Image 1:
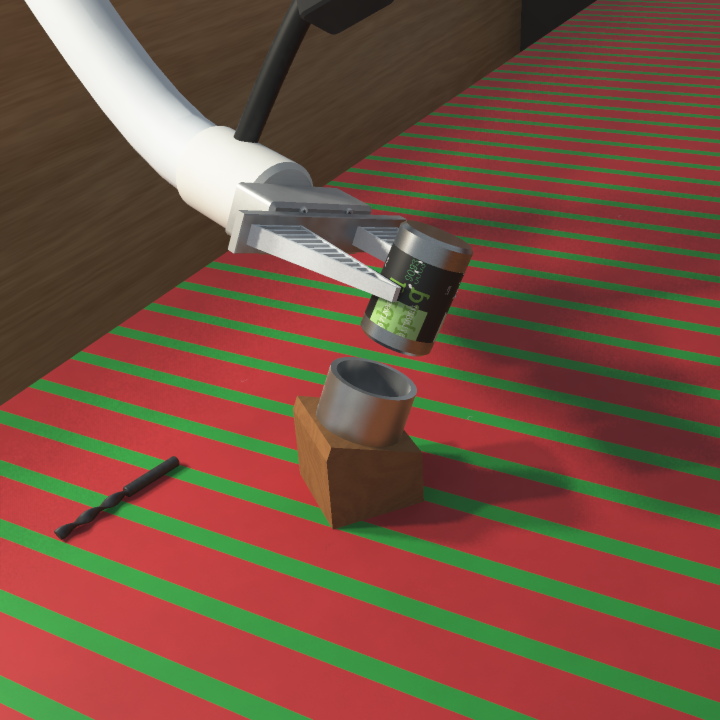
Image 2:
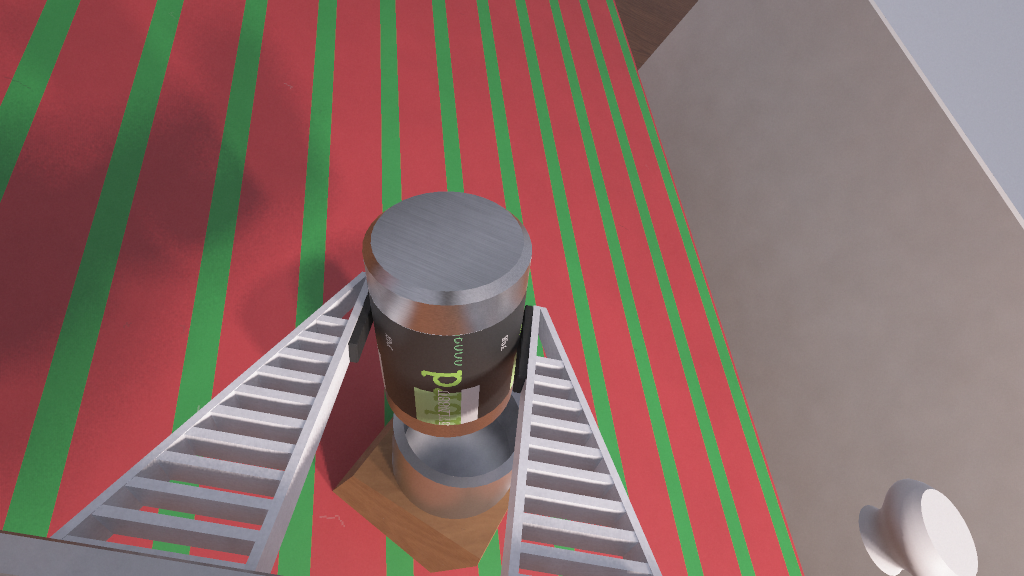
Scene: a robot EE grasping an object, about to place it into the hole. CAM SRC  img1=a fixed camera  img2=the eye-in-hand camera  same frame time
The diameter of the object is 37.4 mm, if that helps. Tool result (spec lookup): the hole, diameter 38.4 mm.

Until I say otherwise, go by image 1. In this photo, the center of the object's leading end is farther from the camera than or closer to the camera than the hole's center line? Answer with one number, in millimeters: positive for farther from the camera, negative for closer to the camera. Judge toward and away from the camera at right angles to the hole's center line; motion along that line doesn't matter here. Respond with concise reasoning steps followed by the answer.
Image 1: leading end at (394, 340), hole at (373, 377)
Image 2: leading end at (449, 383), hole at (463, 419)
Let g be the gap along the axis, d the offset away from image 1's camera, and s the offset to the right in image 1
s ≈ 3.7 mm
In image 1 it looks 20.5 mm out along the axis: 0.93 g + 0.38 d = 20.5
In image 2 it looks -6.4 mm across the axis (right is positive): -0.78 d - 0.63 s = -6.4
Solving: g = 19.9 mm, d = 5.2 mm
Answer: 5.2

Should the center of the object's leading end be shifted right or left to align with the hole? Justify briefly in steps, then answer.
Leading end at (394, 340), hole at (373, 377)
Gap along the axis ≈ 20.0 mm
Pushed straight in, it lands at (382, 376)
Its miss has a component of 7.4 px right
Scale that way ≈ 2.01 px/mm
Offset = 7.4 / 2.01 = 3.7 mm
Answer: left

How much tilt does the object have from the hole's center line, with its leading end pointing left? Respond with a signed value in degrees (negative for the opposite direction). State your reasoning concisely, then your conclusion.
Leading end at (394, 340)
50 mm back along its center line: (433, 247)
If it were straight, that would be at (425, 246)
The difference has a component of 7.6 px right
At about 2.1 px/mm, that's 7.6 / 2.1 = 3.6 mm
Its back end leans asin(3.6 / 50) = 4° that way, so its leading end points left
Answer: 4

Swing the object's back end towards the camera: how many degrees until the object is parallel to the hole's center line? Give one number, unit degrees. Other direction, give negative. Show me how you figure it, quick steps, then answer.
If it were straight, the object would be seen about 70° from end-on
It's seen about 74° from end-on
Its back end leans 74 - 70 = 4° farther from the camera, so its leading end points closer to the camera
Answer: 4

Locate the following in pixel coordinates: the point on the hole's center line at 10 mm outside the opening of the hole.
(379, 360)

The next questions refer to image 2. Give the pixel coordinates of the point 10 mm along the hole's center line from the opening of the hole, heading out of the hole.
(467, 403)

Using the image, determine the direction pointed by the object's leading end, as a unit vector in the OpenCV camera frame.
[-0.08, 0.69, 0.72]

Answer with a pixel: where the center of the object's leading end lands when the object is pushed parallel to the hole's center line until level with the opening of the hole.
(444, 416)

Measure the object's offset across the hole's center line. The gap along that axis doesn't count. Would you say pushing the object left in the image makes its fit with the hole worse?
Yes

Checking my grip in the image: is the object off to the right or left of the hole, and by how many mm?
Left, 6.5 mm

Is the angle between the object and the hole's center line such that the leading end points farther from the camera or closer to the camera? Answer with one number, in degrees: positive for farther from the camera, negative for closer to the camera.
-1

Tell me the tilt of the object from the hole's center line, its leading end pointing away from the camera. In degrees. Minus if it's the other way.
-1
